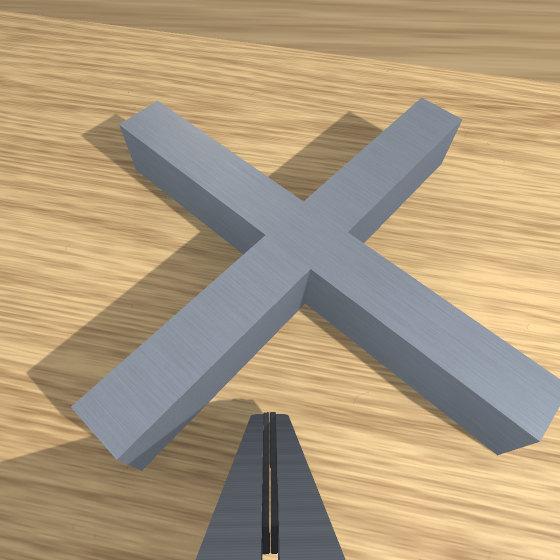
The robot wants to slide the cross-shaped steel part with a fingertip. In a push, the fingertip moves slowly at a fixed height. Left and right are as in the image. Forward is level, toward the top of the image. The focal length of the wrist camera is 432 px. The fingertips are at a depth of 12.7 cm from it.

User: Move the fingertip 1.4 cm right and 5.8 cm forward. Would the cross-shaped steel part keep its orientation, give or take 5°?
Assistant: Yes
